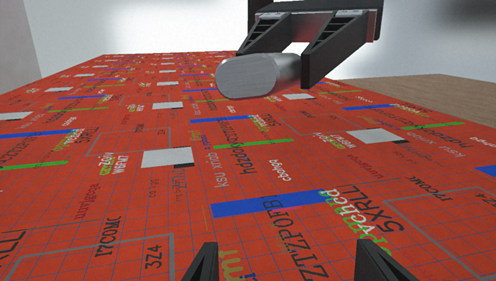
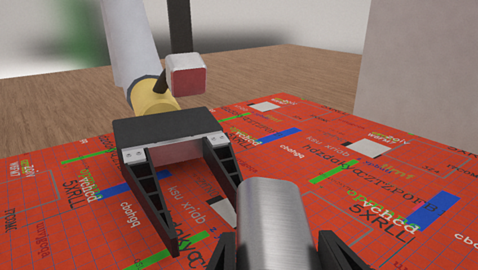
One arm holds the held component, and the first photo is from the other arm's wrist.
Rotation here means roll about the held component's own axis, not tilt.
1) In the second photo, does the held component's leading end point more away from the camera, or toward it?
Away
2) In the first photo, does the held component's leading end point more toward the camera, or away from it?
Toward
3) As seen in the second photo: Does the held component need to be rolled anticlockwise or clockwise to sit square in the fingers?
Anticlockwise
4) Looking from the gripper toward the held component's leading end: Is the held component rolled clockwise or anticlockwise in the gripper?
Clockwise
